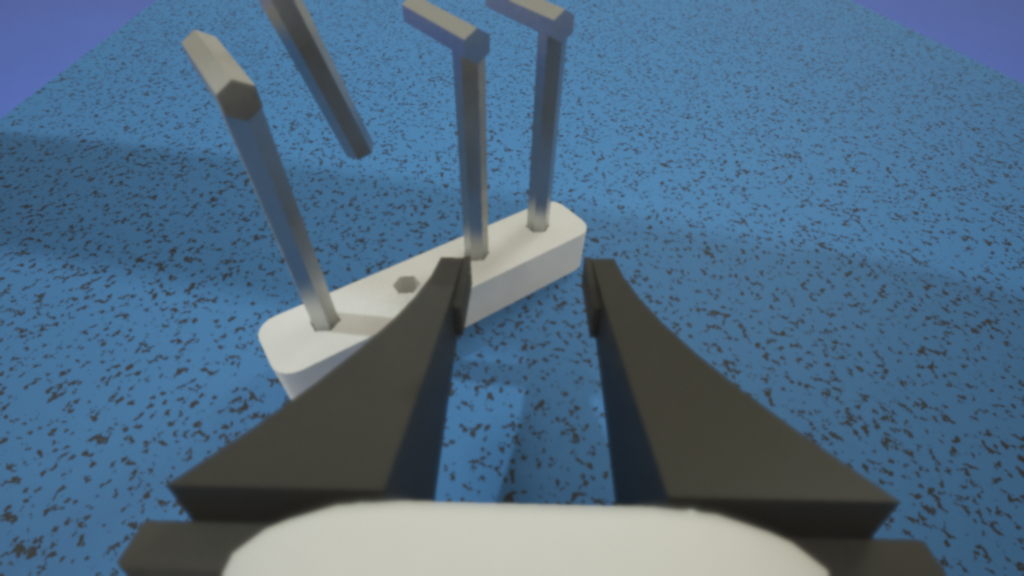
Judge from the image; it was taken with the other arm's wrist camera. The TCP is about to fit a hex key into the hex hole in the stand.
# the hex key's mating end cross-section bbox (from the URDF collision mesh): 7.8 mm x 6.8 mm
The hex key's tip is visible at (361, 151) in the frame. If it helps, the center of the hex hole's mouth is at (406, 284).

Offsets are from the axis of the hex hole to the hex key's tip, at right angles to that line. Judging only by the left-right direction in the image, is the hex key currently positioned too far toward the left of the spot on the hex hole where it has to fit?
Yes
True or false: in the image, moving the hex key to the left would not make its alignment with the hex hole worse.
False
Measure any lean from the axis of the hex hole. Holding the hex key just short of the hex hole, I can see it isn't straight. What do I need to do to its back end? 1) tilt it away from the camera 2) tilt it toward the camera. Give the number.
1
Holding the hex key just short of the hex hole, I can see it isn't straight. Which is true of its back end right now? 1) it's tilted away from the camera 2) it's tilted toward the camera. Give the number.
2
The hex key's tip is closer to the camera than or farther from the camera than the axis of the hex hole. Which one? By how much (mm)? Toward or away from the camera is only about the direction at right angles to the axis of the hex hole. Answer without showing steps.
12.8 mm farther
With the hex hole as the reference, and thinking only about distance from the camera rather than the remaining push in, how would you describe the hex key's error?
Further from the camera than the target
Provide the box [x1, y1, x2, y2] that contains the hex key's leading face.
[350, 143, 372, 159]
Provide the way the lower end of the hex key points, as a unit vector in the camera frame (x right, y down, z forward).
[0.17, 0.57, 0.80]
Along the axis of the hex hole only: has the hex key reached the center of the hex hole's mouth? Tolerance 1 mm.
No
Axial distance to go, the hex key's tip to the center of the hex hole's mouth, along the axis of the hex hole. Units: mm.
38.8 mm
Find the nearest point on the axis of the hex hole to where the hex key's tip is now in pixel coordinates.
(385, 174)
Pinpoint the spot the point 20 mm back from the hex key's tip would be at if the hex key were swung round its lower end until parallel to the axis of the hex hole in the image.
(344, 74)
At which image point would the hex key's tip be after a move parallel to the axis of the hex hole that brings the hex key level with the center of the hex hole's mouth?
(385, 260)
